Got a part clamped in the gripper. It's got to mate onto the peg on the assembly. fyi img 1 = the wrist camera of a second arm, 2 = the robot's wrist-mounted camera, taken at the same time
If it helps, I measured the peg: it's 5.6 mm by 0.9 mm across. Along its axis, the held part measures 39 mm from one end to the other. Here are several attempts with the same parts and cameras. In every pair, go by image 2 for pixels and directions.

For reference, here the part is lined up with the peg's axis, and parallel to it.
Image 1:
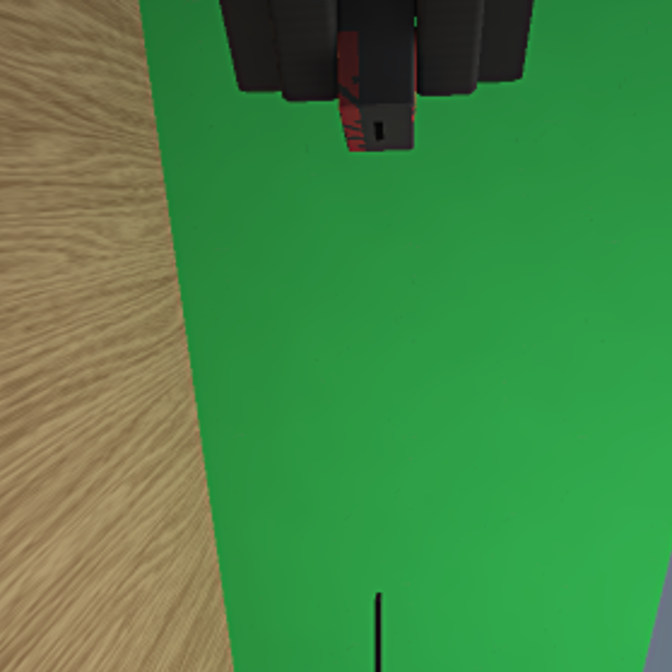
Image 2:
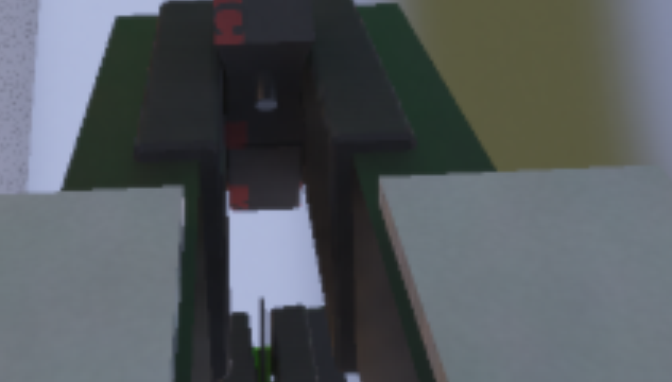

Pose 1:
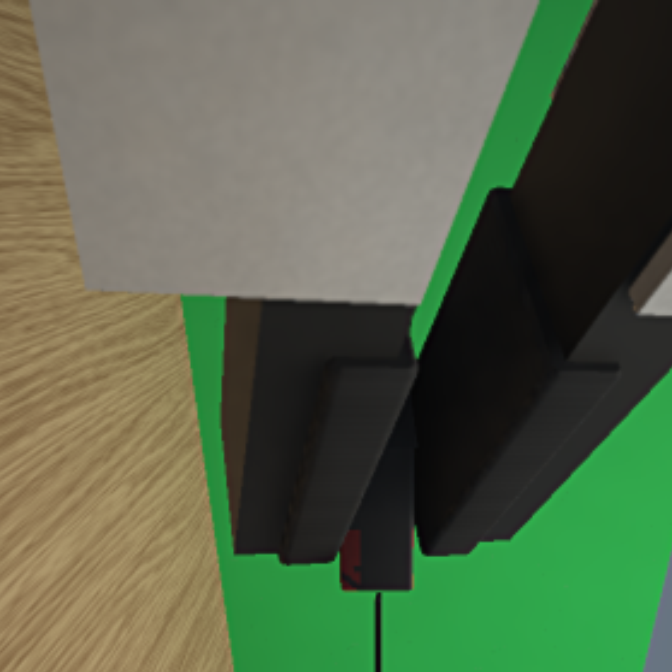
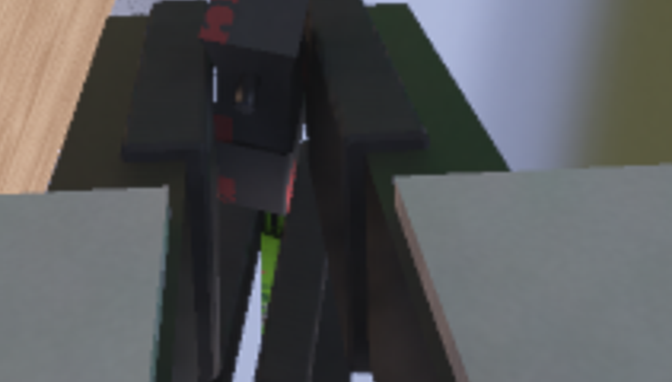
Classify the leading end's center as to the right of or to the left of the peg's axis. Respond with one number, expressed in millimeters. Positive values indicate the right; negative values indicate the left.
-2
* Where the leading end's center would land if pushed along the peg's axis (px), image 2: (263, 174)

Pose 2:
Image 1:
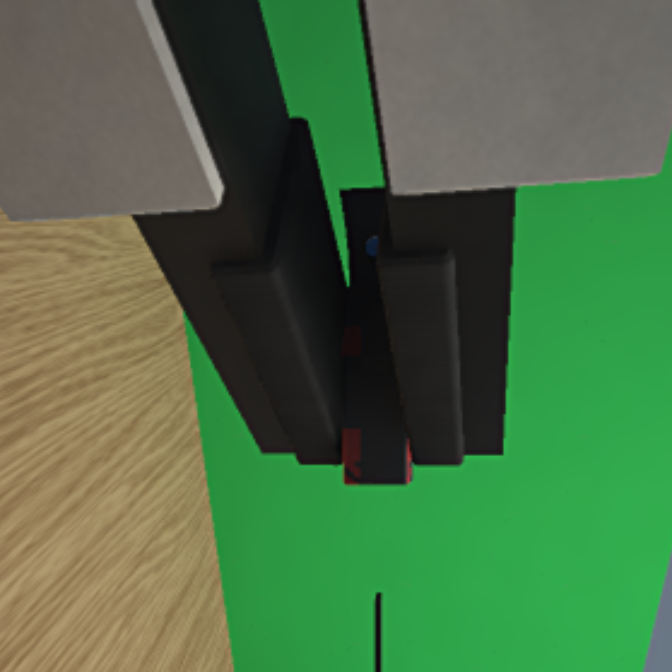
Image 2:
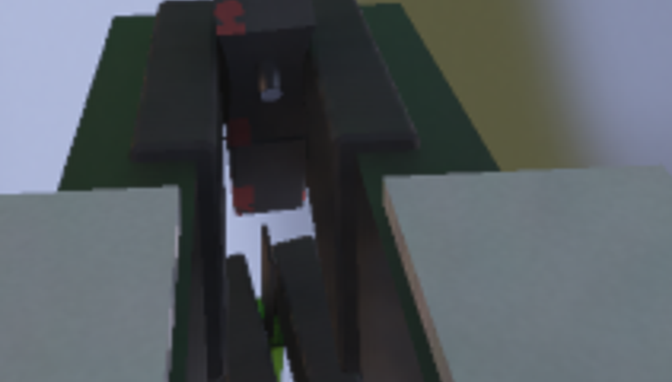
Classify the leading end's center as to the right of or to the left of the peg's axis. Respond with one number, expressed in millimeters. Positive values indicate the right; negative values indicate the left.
-1
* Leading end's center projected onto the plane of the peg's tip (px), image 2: (262, 213)

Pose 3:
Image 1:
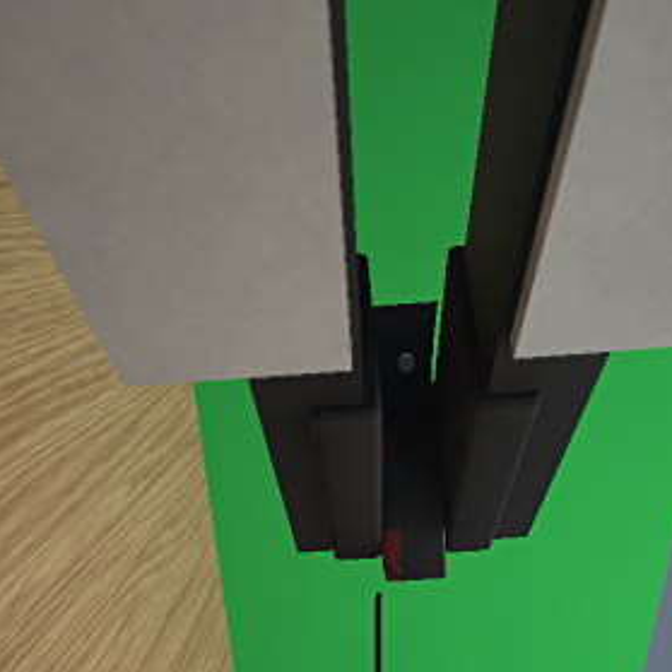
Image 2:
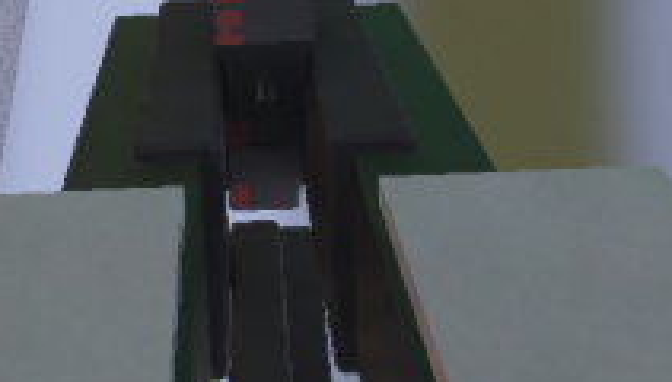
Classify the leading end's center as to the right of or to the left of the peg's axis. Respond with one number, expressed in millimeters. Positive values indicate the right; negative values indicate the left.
5
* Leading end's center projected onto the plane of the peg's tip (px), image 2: (260, 168)

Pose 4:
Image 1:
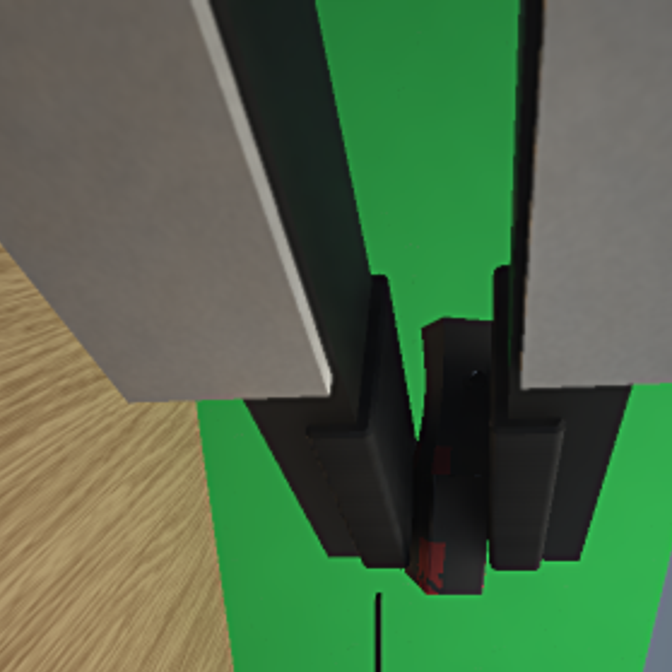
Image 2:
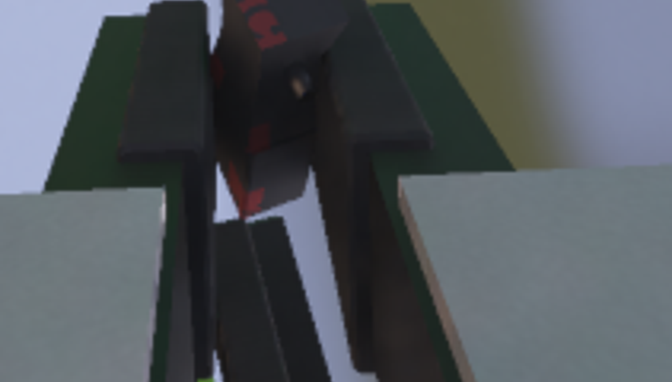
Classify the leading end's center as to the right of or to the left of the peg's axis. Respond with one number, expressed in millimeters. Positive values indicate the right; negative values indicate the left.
9
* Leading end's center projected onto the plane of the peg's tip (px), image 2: (252, 163)

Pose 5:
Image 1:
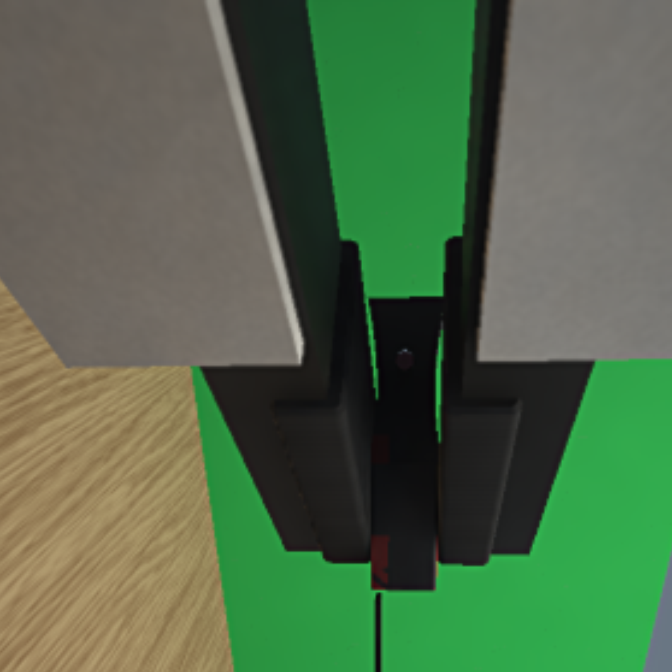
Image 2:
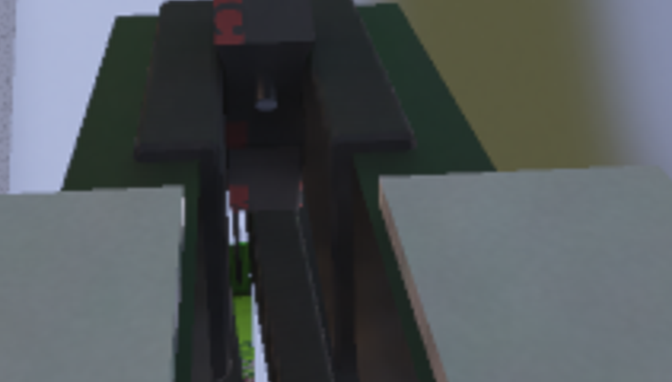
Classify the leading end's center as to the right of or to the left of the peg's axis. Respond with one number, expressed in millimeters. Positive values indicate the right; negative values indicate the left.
4
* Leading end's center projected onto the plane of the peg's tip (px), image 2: (262, 168)
